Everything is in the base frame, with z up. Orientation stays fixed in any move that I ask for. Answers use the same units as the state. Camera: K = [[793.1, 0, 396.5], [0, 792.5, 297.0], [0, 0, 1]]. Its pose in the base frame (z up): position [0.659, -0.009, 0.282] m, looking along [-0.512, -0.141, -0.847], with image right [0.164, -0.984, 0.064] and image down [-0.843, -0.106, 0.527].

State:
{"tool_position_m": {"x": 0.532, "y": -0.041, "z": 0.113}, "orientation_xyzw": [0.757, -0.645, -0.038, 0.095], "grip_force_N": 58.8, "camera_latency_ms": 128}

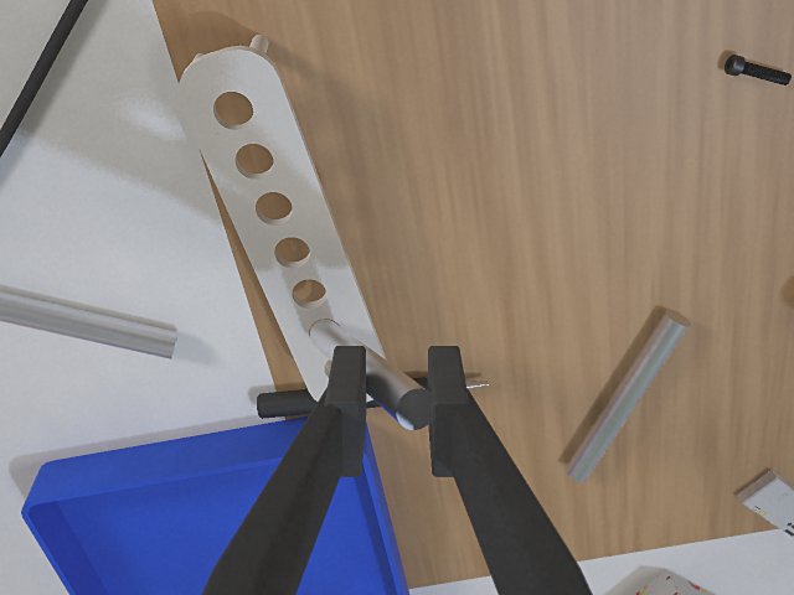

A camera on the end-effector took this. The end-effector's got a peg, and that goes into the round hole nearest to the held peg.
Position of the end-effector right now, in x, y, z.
{"x": 0.532, "y": -0.041, "z": 0.113}
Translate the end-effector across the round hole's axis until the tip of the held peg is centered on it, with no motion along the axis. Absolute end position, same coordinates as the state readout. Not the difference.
{"x": 0.530, "y": -0.041, "z": 0.113}
